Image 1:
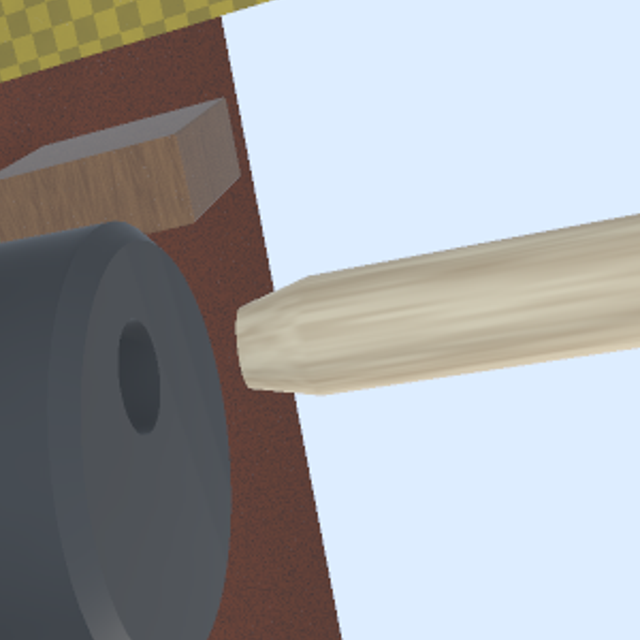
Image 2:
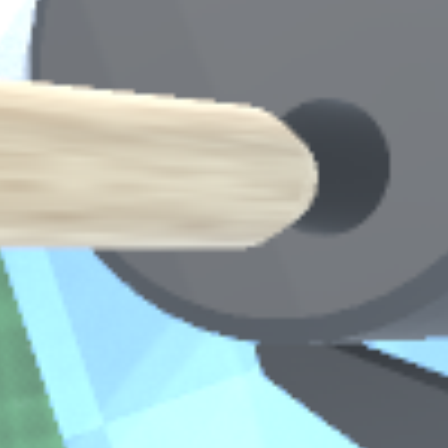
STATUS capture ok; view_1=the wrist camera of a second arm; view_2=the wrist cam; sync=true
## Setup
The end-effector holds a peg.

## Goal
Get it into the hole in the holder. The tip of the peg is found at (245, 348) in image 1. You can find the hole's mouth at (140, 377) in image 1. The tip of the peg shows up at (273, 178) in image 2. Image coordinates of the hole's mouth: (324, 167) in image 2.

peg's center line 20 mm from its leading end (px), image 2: (154, 172)
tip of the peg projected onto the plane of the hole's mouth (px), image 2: (319, 184)
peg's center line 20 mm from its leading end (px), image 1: (470, 310)
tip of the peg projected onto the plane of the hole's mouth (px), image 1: (139, 362)
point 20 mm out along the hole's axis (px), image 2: (235, 154)
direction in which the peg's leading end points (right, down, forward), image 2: [0.51, -0.09, 0.85]
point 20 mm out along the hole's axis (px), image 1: (345, 350)
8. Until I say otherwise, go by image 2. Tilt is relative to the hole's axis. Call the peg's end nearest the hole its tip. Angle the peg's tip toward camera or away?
away
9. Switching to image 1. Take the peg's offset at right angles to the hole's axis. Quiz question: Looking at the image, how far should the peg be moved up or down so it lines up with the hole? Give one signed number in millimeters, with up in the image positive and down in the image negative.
-1 mm
